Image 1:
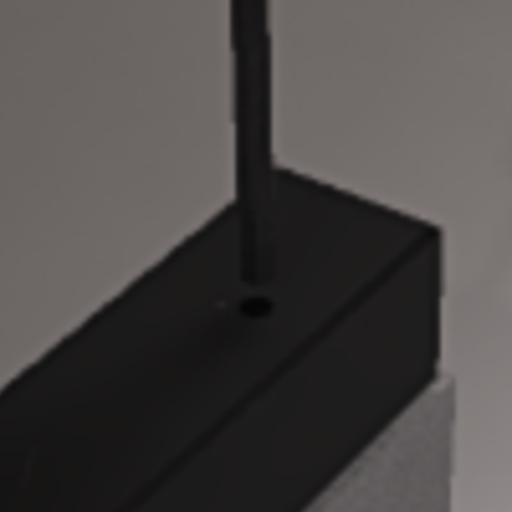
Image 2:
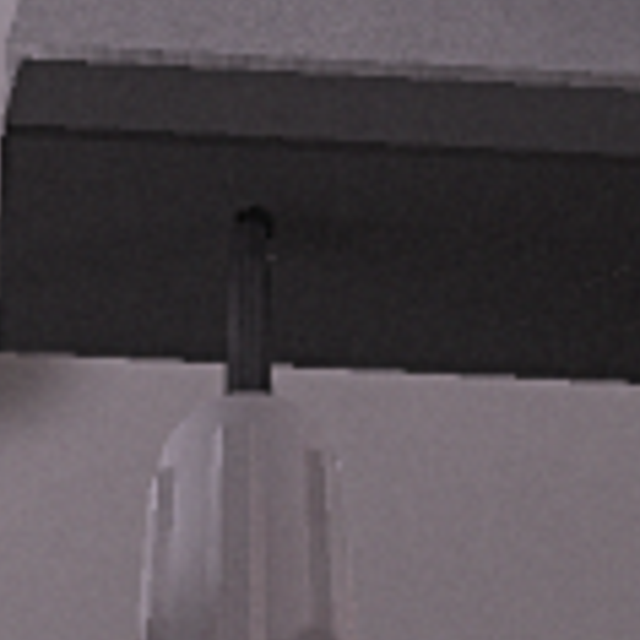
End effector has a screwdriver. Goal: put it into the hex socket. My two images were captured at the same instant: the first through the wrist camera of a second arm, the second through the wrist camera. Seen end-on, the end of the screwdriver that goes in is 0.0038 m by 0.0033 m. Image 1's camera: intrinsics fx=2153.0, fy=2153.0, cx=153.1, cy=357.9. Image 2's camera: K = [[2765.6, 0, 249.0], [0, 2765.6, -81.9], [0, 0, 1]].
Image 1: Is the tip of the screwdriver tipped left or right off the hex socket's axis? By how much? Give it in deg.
0 degrees
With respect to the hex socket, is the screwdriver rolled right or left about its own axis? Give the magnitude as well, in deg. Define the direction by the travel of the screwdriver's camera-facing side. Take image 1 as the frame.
Unclear from this view: somewhere between 7 degrees left and 26 degrees right. I'd look again from closer, or from another side.
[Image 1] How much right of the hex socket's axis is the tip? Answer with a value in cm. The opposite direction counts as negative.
0.03
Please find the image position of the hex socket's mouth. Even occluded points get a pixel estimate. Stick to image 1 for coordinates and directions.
x=255, y=306
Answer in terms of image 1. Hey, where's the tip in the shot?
x=257, y=277
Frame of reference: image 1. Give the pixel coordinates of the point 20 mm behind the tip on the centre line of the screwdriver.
x=252, y=117
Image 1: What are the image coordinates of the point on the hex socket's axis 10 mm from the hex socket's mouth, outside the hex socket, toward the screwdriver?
x=253, y=230
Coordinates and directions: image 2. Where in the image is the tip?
x=249, y=238
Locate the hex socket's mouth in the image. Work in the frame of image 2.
x=255, y=224
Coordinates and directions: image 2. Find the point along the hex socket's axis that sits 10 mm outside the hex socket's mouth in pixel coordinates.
x=255, y=262
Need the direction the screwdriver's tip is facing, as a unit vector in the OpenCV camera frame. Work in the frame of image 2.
[0.00, -0.23, 0.97]
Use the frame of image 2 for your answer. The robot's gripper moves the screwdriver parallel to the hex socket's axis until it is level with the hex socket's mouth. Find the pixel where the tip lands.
x=249, y=225
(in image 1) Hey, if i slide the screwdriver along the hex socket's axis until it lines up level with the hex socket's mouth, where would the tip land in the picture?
x=258, y=303
